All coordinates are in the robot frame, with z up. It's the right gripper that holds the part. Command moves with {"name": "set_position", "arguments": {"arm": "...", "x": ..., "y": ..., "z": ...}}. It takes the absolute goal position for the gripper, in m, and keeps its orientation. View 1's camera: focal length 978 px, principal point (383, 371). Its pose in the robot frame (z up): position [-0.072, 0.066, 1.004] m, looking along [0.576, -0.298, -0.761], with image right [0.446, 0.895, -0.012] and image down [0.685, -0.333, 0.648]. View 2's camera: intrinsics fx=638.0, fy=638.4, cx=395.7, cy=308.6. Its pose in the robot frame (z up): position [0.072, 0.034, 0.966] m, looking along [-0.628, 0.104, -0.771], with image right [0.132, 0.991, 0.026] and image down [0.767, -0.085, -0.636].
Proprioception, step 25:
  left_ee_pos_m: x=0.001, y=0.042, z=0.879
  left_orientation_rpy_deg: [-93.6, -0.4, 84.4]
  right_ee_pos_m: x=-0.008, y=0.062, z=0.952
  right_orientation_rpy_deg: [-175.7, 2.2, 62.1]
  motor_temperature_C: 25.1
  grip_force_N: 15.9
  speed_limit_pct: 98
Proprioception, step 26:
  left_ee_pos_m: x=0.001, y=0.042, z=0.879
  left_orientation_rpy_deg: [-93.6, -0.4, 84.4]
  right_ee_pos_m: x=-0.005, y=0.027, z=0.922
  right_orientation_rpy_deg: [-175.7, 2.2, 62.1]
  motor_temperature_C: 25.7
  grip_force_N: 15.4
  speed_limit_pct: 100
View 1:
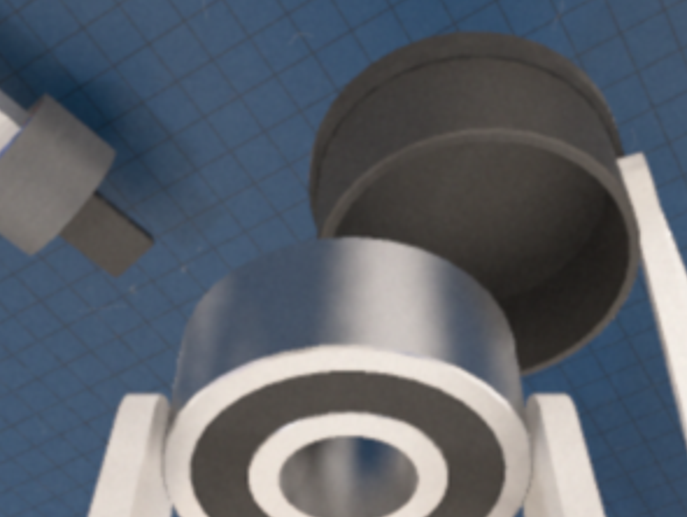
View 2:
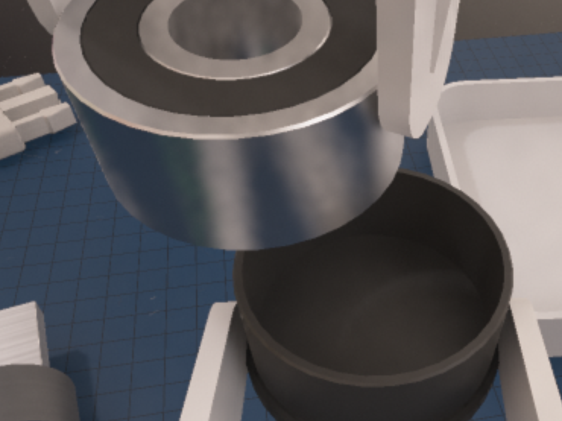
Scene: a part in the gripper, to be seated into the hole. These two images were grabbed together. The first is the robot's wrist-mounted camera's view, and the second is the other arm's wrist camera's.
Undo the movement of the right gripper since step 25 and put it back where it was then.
{"name": "set_position", "arguments": {"arm": "right", "x": -0.008, "y": 0.062, "z": 0.952}}

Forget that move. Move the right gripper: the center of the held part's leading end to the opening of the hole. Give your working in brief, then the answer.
Now at x=-0.005, y=0.027, z=0.922
Move by x=0.007, y=0.016, z=-0.020
x: -0.005 + 0.007 = 0.002
y: 0.027 + 0.016 = 0.043
z: 0.922 - 0.020 = 0.902
=> {"name": "set_position", "arguments": {"arm": "right", "x": 0.002, "y": 0.043, "z": 0.902}}
